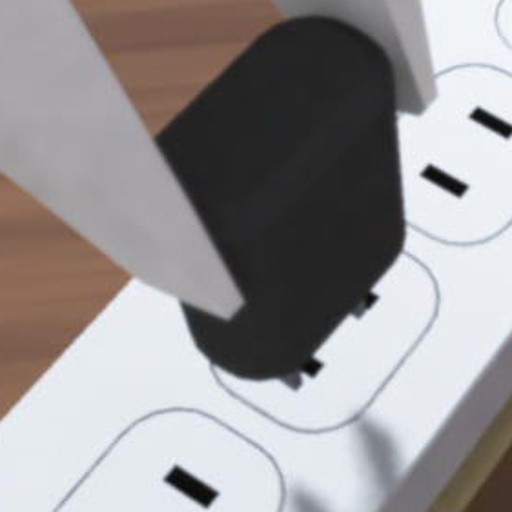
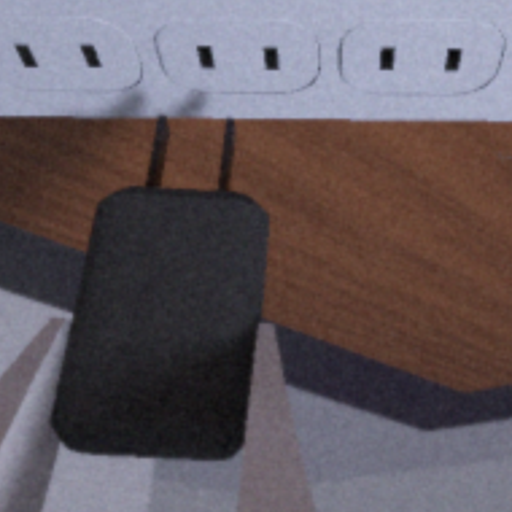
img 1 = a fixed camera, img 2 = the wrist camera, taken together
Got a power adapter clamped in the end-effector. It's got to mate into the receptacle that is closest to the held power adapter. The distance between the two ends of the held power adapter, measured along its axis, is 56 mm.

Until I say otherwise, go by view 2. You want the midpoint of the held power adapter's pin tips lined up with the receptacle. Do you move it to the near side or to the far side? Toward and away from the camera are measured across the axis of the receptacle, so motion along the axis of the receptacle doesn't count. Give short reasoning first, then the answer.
View 2: tip at (198, 123), receptacle at (238, 57)
View 1: tip at (313, 340), receptacle at (325, 324)
Let g be the gap along the axis, d the offset away from view 2's camera, and s the offset to the right in view 2
s ≈ -6.2 mm
In view 2 it looks 13.0 mm out along the axis: 0.82 g + 0.58 d + 0.01 s = 13.0
In view 1 it looks -1.7 mm out along the axis: 0.47 g - 0.74 d + 0.48 s = -1.7
Solving: g = 11.8 mm, d = 5.8 mm
Answer: near side

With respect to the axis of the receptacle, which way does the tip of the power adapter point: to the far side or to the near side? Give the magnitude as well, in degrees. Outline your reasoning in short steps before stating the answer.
If it were straight, the power adapter would be seen about 59° from end-on
It's seen about 61° from end-on
Its tail end leans 61 - 59 = 2° to the far side, so its tip points to the near side
Answer: 2° to the near side

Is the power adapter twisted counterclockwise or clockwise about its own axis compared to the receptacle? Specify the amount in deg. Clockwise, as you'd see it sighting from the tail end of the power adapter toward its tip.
3° clockwise
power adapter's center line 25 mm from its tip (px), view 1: (295, 250)
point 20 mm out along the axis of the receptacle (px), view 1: (312, 252)
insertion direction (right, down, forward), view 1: [-0.07, 0.57, 0.82]
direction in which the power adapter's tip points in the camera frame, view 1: [-0.08, 0.54, 0.84]
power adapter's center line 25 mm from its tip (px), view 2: (179, 250)
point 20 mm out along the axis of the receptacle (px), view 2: (229, 148)
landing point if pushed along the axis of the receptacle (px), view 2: (204, 71)
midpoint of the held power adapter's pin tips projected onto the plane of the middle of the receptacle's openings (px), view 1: (321, 379)
